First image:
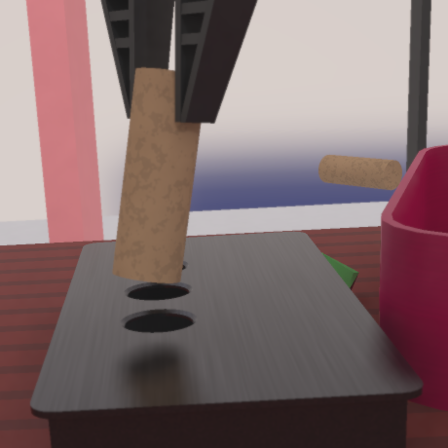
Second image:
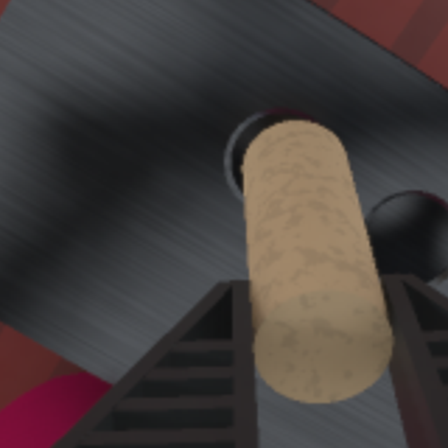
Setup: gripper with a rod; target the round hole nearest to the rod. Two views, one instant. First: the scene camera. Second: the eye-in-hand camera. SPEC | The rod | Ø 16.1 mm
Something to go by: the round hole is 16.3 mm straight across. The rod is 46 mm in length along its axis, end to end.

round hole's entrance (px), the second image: [280, 163]

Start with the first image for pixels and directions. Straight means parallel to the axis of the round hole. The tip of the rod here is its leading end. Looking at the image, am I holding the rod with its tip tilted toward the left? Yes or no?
Yes

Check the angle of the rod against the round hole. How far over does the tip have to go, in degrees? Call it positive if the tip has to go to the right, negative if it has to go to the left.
+10°
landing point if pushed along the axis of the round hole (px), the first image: [149, 320]
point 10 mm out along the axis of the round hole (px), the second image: [283, 178]
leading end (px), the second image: [295, 168]

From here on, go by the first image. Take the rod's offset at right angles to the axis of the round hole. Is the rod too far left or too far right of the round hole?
left

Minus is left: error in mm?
-2 mm
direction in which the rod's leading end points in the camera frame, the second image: [-0.03, -0.49, 0.87]
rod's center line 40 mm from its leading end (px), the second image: [318, 318]

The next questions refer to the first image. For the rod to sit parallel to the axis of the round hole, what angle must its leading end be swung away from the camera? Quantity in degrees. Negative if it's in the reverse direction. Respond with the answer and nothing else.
+7

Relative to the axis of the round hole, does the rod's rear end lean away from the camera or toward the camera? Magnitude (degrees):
away, 7 degrees
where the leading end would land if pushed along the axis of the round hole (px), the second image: [291, 153]
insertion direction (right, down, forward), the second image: [-0.02, -0.29, 0.96]
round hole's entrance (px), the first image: [158, 320]
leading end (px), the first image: [146, 276]
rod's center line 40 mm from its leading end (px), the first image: [167, 101]
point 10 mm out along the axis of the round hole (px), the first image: [156, 279]
